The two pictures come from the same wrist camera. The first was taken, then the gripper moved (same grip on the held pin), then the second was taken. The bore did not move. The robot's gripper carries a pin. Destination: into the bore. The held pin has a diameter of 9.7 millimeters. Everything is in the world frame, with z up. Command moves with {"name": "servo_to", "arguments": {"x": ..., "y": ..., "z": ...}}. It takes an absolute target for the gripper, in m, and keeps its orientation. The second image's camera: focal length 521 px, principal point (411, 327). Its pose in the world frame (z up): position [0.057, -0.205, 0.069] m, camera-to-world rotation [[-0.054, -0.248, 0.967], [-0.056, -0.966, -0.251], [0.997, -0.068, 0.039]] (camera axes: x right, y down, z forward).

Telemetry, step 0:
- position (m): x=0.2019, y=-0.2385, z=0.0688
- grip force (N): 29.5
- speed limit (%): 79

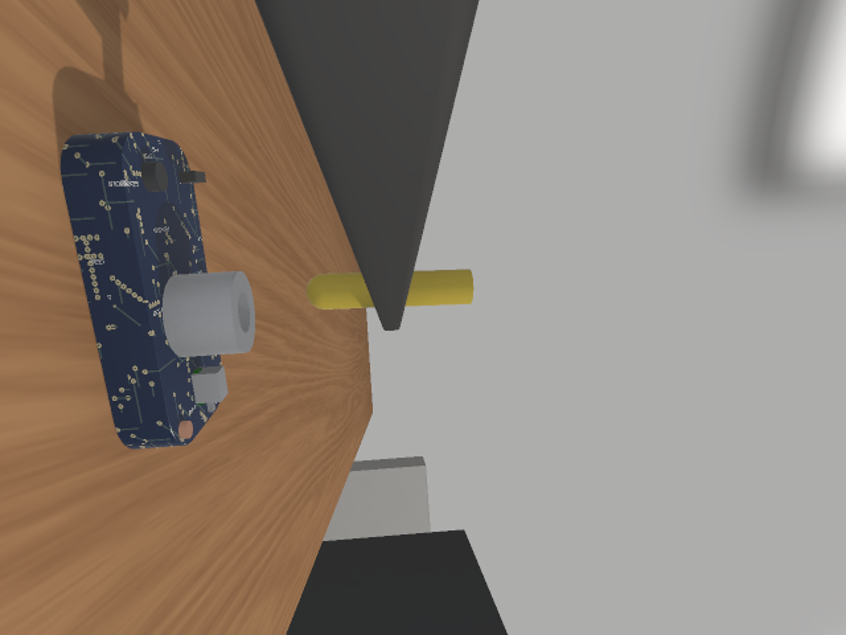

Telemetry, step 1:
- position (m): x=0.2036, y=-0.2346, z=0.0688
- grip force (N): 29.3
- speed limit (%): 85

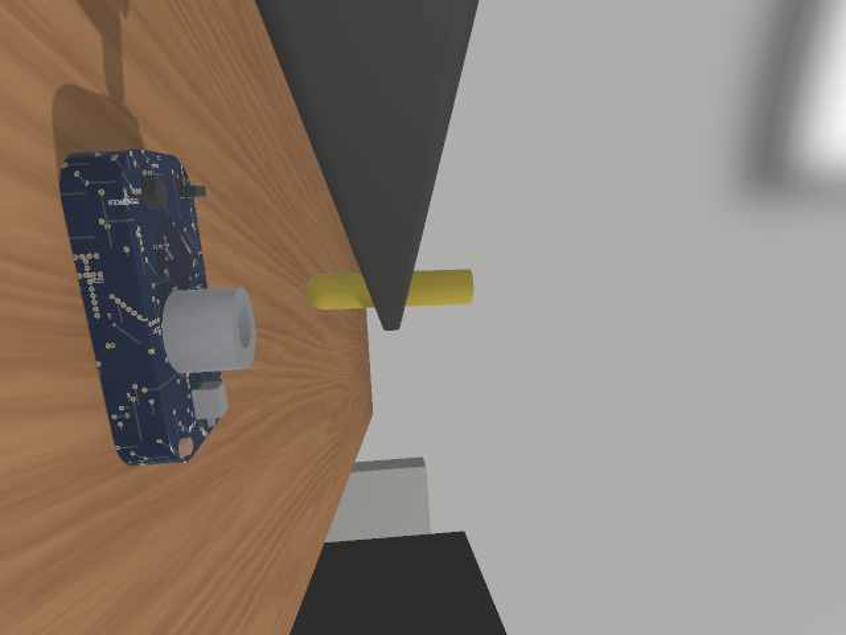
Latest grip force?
29.3 N
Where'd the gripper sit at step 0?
x=0.2019, y=-0.2385, z=0.0688
